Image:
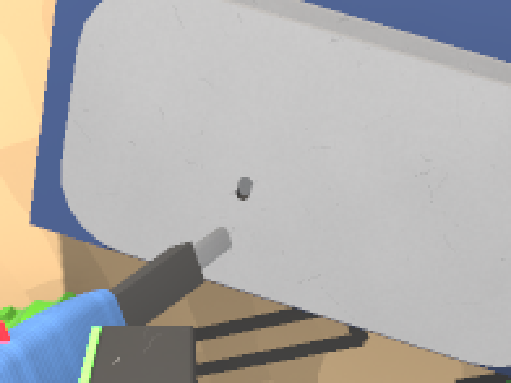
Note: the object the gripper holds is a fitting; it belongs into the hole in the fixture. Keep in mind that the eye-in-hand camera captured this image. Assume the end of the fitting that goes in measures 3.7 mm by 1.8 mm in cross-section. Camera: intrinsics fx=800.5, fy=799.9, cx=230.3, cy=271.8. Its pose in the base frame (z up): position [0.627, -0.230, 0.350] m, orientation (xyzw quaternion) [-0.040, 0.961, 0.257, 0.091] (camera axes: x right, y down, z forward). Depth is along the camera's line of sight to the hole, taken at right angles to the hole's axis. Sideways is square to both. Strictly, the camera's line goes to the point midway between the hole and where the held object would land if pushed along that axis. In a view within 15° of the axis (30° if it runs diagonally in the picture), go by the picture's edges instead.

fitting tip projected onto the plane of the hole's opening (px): [239, 205]

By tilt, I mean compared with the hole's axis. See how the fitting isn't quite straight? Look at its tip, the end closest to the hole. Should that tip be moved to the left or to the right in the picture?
Left

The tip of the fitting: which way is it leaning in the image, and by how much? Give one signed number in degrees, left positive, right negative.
-14°

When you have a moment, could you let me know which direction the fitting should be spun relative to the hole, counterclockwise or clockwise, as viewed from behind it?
Clockwise

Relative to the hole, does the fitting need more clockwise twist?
Yes.

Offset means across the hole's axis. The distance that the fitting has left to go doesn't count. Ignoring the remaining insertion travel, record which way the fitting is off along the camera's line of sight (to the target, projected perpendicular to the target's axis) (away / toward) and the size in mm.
Away, 3 mm

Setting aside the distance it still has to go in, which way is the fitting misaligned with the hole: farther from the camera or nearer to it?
Farther
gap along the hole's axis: 12 mm

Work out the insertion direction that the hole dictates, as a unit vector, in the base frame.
[0.00, 0.00, -1.00]

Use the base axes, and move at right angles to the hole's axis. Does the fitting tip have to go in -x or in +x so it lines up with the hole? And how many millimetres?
-x, 1 mm
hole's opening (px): [244, 188]

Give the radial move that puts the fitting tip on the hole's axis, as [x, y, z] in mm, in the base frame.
[-0.7, -3.1, 0.0]
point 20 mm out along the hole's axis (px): [219, 244]

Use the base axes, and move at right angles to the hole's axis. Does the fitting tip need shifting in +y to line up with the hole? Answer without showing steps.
no
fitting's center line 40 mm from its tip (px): [83, 339]
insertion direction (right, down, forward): [0.20, -0.49, 0.85]

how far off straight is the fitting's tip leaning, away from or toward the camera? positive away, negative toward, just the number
+4°

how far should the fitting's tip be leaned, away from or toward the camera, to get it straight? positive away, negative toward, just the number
-4°
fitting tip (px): [224, 237]

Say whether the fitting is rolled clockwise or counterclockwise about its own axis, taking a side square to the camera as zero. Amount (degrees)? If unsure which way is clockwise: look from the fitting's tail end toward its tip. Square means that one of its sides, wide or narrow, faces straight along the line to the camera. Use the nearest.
Hard to tell from this view: probably between 32 deg clockwise and 1 deg clockwise. A closer look or another angle would help.
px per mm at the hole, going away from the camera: 5.5

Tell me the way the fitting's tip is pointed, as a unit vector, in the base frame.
[-0.20, 0.14, -0.97]
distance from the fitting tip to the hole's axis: 3 mm
